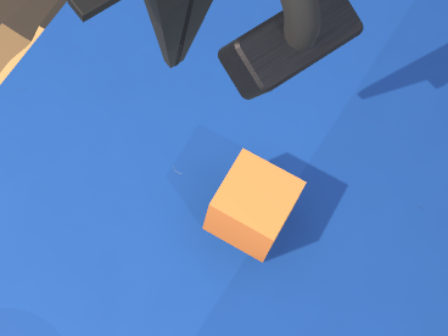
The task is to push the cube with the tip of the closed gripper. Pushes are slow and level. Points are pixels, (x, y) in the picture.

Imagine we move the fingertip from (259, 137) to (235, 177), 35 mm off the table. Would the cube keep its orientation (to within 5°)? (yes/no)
no
